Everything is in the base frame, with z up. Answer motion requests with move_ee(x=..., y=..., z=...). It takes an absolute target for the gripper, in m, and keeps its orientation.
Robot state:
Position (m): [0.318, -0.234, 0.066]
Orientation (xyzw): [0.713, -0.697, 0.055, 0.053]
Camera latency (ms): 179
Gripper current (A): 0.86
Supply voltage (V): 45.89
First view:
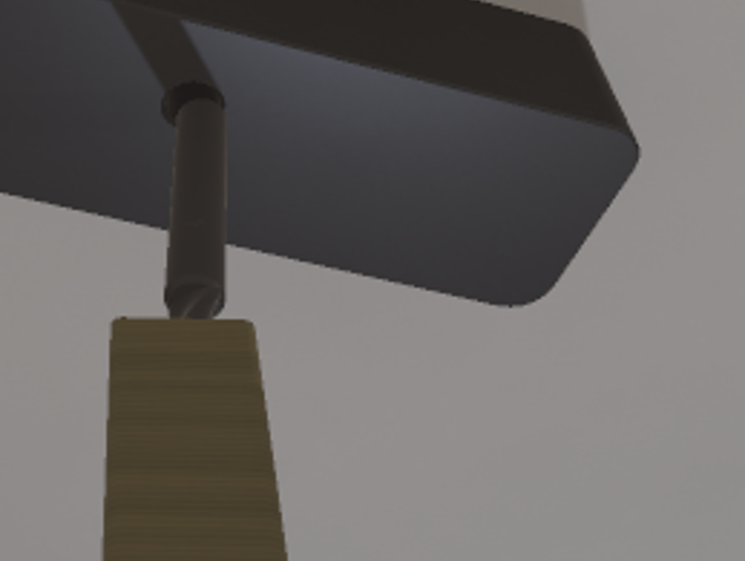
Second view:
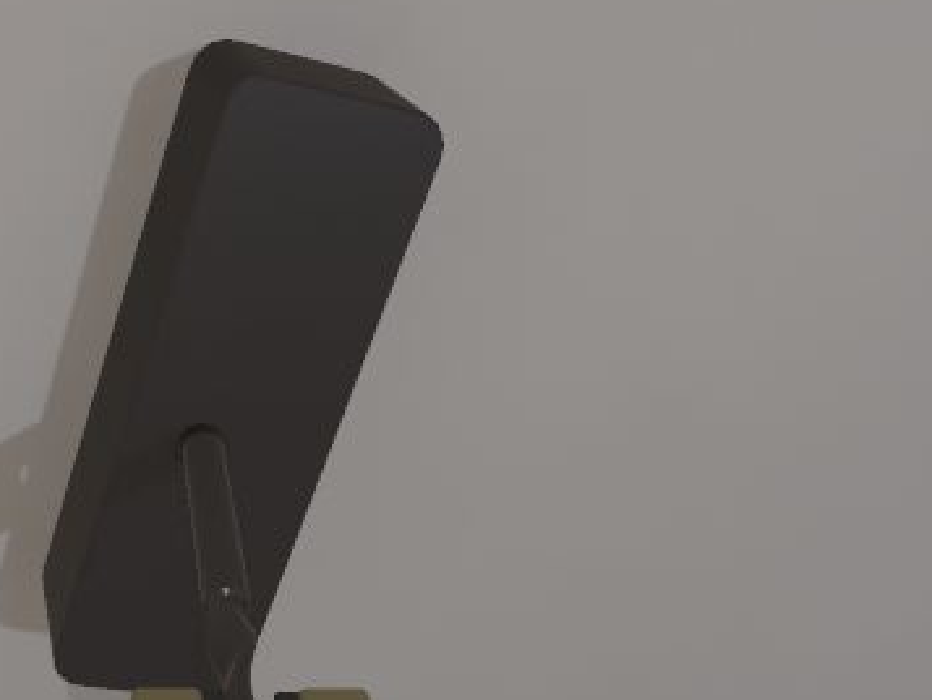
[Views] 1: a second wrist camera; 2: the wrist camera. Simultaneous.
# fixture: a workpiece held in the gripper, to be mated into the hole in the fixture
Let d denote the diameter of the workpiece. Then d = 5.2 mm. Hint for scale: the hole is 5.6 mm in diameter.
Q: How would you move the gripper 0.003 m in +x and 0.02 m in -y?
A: move_ee(x=0.321, y=-0.254, z=0.066)
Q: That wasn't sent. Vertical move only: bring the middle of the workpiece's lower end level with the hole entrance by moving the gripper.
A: move_ee(x=0.318, y=-0.234, z=0.064)
